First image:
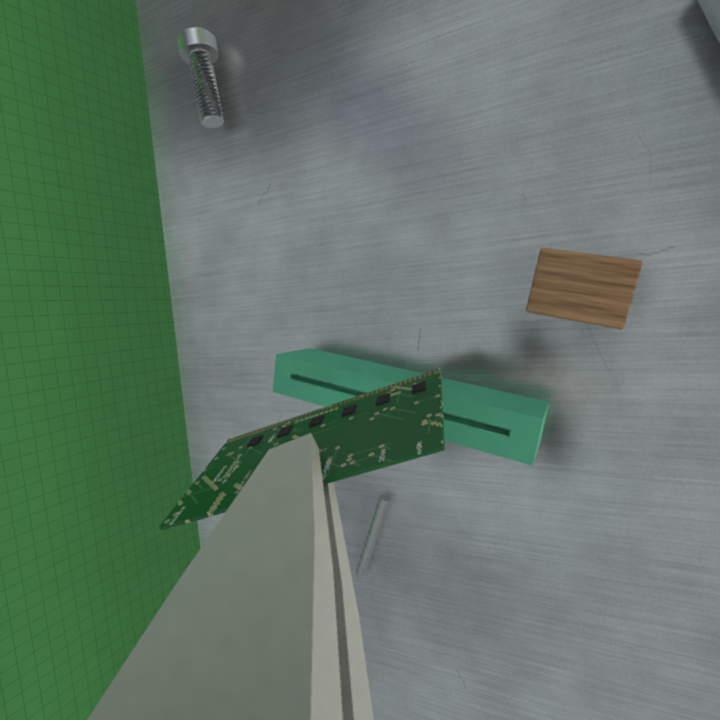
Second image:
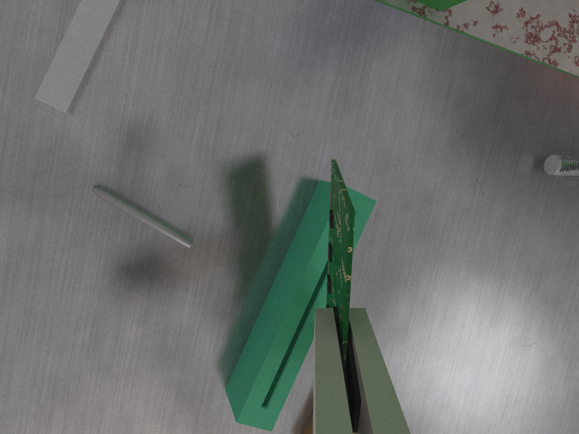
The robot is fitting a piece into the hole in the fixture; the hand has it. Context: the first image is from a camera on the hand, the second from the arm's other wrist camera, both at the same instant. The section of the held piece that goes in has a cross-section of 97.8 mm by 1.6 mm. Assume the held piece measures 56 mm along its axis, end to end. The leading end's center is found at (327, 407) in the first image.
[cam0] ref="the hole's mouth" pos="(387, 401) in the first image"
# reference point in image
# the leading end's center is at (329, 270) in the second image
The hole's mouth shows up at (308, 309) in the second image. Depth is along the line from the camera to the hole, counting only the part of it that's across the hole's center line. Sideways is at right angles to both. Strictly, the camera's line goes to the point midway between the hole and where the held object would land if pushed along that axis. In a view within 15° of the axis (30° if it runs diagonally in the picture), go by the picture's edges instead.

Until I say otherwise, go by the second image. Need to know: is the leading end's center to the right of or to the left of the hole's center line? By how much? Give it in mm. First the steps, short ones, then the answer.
Leading end at (329, 270), hole at (308, 309)
Gap along the axis ≈ 12.4 mm
Pushed straight in, it lands at (318, 263)
Its miss has a component of 9.3 px right
Scale that way ≈ 2.06 px/mm
Offset = 9.3 / 2.06 = 4.5 mm
Answer: Right, 4.5 mm
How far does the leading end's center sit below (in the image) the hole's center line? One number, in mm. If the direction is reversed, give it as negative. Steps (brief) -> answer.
Leading end at (329, 270), hole at (308, 309)
Gap along the axis ≈ 12.4 mm
Pushed straight in, it lands at (318, 263)
Its miss has a component of 44.9 px toward the top of the picture
Scale that way ≈ 2.11 px/mm
Offset = 44.9 / 2.11 = 21.3 mm
Answer: -21.3
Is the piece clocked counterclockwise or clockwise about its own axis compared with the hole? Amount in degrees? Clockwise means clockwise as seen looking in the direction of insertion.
Counterclockwise, 28 degrees
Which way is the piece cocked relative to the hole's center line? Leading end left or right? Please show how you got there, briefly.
Leading end at (329, 270)
50 mm back along its center line: (341, 345)
If it were straight, that would be at (390, 312)
The difference has a component of 42.6 px left
At about 2.8 px/mm, that's 42.6 / 2.8 = 15.2 mm
Its rear end leans asin(15.2 / 50) = 18° that way, so its leading end points right
Answer: Right
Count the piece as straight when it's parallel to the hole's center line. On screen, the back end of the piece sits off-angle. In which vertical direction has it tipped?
Down
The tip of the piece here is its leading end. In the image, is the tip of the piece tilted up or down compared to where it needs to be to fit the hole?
up
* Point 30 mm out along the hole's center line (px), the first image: (354, 419)
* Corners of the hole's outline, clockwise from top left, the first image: (293, 374), (504, 429), (503, 435), (292, 379)
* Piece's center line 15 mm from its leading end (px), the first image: (319, 425)
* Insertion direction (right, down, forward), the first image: [0.44, -0.13, 0.89]
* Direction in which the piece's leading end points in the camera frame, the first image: [0.14, -0.36, 0.92]
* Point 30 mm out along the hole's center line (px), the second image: (335, 335)
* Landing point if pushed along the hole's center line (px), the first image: (341, 401)
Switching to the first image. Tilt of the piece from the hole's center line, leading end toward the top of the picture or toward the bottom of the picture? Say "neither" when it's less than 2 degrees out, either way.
Up
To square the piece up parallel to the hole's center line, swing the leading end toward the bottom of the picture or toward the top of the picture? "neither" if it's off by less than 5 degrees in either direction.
Down
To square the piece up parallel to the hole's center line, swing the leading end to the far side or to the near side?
Near side
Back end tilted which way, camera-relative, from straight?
Toward the camera.
